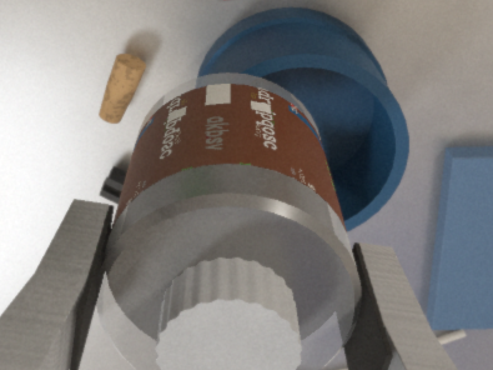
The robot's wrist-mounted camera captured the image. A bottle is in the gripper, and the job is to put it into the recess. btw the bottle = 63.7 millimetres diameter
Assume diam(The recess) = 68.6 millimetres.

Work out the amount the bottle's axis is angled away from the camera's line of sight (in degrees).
32.9
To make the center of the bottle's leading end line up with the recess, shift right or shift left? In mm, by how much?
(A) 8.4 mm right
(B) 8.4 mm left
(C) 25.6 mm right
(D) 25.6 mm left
C
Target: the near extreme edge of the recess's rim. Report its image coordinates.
(292, 68)
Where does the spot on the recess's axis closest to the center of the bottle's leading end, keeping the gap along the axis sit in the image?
(304, 168)
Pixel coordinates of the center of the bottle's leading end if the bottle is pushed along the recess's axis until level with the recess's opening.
(228, 140)
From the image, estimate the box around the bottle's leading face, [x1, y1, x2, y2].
[142, 75, 314, 224]
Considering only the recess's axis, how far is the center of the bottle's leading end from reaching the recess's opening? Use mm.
9.6 mm
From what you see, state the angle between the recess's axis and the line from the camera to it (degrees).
32.1
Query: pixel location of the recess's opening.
(301, 154)
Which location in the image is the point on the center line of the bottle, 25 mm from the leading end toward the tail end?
(228, 199)
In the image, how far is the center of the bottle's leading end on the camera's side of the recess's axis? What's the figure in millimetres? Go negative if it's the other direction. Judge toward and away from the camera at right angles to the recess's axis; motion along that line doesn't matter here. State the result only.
+9.3
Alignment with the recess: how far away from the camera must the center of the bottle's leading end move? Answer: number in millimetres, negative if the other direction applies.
+9.3
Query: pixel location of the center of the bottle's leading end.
(228, 154)
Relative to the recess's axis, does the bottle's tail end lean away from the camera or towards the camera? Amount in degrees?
1.5 deg away
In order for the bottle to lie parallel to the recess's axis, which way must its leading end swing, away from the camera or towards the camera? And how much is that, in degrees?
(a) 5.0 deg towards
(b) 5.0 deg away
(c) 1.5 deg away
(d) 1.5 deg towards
c
